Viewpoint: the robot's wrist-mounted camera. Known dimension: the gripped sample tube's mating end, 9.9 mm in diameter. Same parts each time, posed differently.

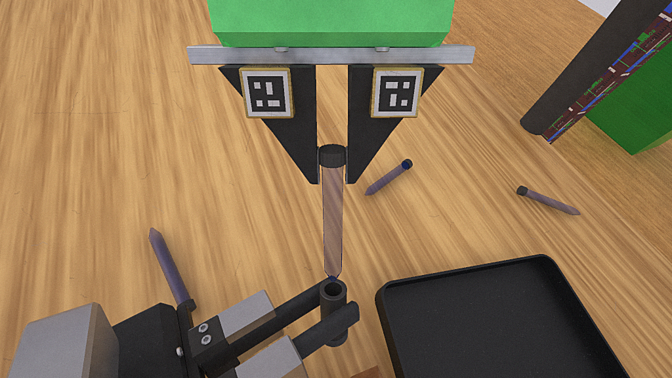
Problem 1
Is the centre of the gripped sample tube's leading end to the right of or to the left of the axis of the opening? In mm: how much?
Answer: 0.0 mm
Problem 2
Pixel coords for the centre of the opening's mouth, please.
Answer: (333, 288)
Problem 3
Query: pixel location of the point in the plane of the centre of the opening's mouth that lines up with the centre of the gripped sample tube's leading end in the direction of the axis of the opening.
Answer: (333, 288)

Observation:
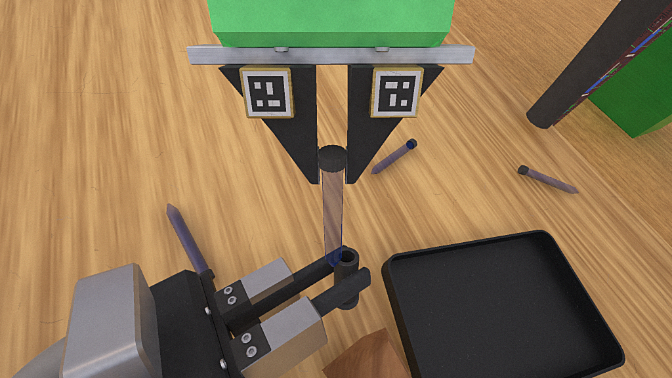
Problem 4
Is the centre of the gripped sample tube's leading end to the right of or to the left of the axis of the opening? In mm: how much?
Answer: left, 8.1 mm
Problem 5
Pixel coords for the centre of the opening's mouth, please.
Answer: (346, 255)
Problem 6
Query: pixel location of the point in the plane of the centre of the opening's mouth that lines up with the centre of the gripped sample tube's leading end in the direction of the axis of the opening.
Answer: (333, 265)

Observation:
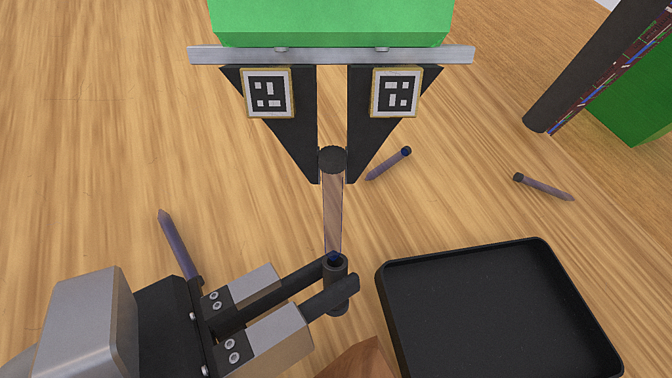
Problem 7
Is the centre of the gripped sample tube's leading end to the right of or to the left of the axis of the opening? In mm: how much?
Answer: left, 1.4 mm
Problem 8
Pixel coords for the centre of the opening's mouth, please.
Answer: (335, 260)
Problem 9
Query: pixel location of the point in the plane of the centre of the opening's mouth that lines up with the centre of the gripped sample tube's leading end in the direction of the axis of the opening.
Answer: (332, 261)
